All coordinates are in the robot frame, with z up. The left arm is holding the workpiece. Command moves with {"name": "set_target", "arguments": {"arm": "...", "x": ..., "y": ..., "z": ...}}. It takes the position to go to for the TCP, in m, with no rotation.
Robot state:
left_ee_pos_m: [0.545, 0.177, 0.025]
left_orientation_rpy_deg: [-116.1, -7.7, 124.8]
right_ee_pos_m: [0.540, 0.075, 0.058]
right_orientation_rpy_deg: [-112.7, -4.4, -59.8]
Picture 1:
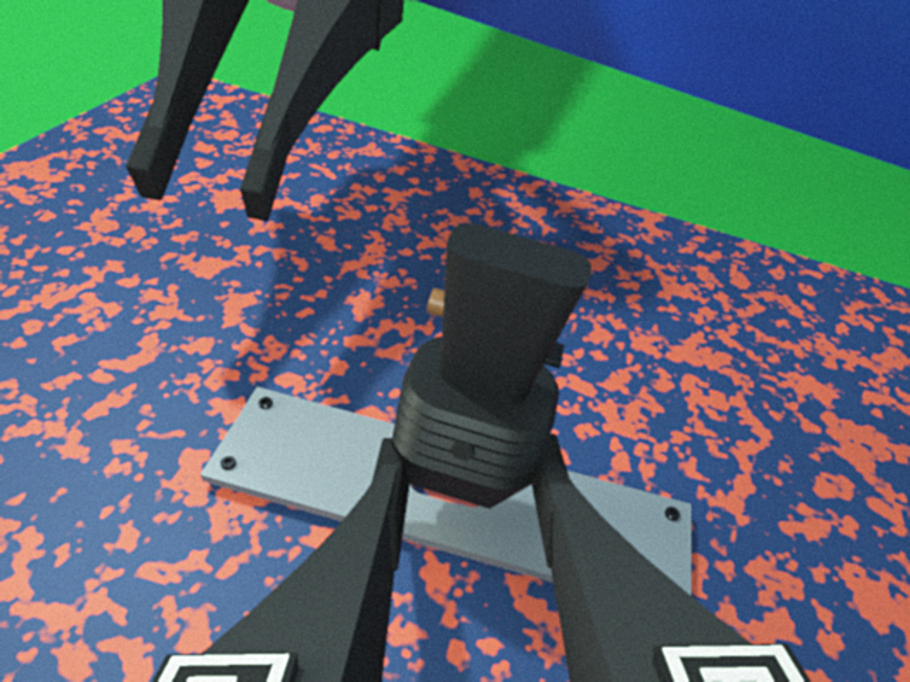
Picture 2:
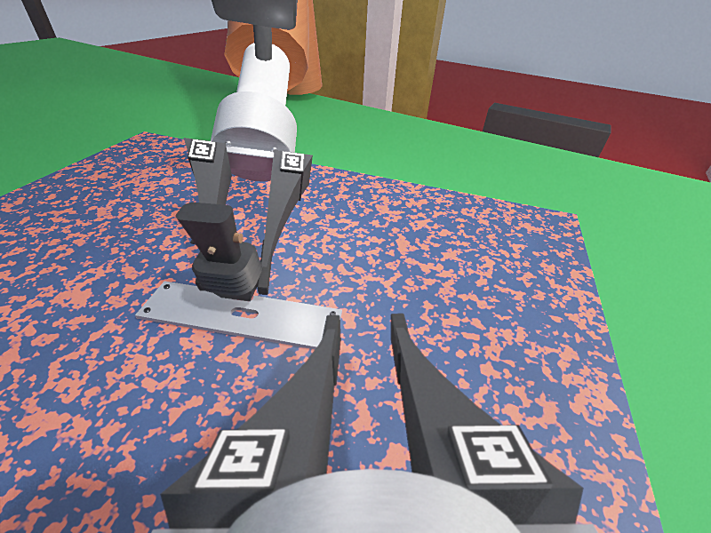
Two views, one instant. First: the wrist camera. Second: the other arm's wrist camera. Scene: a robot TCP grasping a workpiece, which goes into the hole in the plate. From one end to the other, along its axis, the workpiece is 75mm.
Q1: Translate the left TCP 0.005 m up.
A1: {"name": "set_target", "arguments": {"arm": "left", "x": 0.545, "y": 0.177, "z": 0.030}}

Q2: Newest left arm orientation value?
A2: [-116.1, -7.7, 124.8]
